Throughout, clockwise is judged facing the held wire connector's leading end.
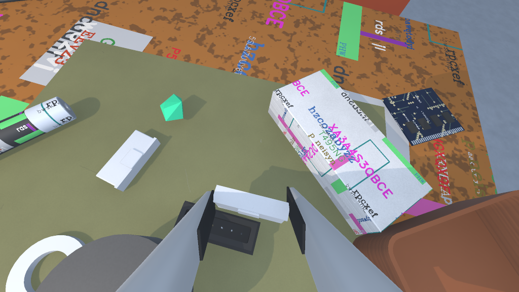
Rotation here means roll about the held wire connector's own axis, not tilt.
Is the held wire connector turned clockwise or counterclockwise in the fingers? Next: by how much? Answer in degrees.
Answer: counterclockwise, 17 deg
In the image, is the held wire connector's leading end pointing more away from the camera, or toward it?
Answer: away
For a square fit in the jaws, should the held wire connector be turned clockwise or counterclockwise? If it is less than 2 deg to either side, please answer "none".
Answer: clockwise
